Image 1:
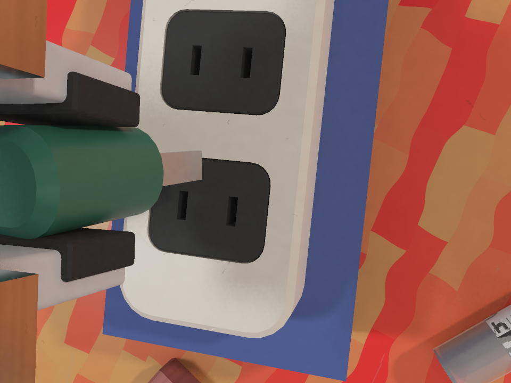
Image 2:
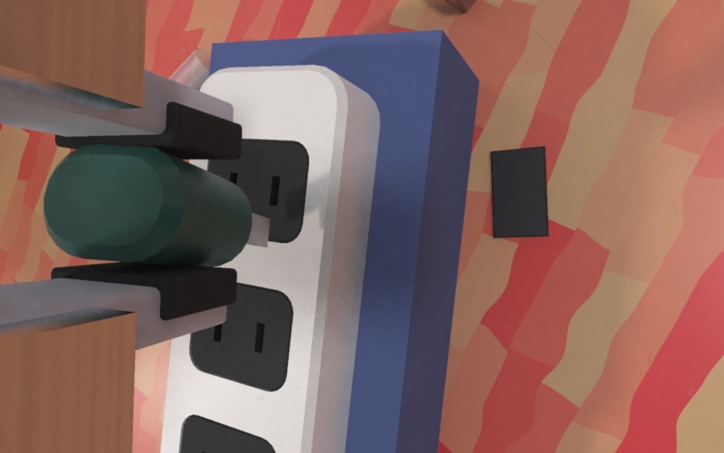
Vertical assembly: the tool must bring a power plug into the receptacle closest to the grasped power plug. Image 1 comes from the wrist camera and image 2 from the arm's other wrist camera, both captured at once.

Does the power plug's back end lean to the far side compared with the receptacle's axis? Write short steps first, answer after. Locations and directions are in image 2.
Tip at (239, 231)
30 mm back along its center line: (161, 213)
If it were straight, that would be at (124, 229)
The difference has a component of 30.2 px to the near side
At about 4.35 px/mm, that's 30.2 / 4.35 = 6.9 mm
Its back end leans asin(6.9 / 30) = 13° that way, so its tip points to the far side
Answer: no

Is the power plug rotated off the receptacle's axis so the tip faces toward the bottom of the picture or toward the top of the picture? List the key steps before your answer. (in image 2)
Tip at (239, 231)
30 mm back along its center line: (161, 213)
If it were straight, that would be at (124, 229)
The difference has a component of 19.5 px toward the top of the picture
At about 6.02 px/mm, that's 19.5 / 6.02 = 3.2 mm
Its back end leans asin(3.2 / 30) = 6° that way, so its tip points toward the bottom of the picture
Answer: down

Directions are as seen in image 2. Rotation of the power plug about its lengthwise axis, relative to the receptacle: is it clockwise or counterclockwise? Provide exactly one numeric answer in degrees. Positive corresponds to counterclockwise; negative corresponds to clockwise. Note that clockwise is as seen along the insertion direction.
4

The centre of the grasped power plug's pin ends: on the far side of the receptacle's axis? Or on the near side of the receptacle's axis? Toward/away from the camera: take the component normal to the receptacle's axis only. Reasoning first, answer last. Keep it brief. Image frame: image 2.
Image 2: tip at (239, 231), receptacle at (253, 188)
Image 1: tip at (176, 164), receptacle at (206, 208)
Let g be the gap along the axis, d the offset away from image 2's camera, and s the offset downward in image 2
s ≈ 10.2 mm
In image 2 it looks 1.7 mm out along the axis: 0.61 g + 0.79 d - 0.05 s = 1.7
In image 1 it looks 5.0 mm out along the axis: 0.33 g - 0.91 d - 0.25 s = 5.0
Solving: g = 9.8 mm, d = -4.8 mm
Answer: near side

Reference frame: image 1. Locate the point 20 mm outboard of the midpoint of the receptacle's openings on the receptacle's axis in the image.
(174, 214)

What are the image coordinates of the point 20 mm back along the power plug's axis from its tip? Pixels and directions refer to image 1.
(112, 170)

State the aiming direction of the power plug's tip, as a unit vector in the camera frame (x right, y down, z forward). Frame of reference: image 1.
[0.45, -0.11, 0.88]

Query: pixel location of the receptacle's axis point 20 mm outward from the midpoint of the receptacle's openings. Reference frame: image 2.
(193, 179)

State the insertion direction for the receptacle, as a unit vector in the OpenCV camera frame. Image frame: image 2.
[0.42, 0.02, 0.91]

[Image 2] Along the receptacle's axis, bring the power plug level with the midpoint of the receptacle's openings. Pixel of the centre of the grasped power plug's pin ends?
(265, 232)

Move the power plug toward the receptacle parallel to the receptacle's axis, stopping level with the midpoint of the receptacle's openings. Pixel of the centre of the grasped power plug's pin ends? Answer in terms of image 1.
(191, 165)
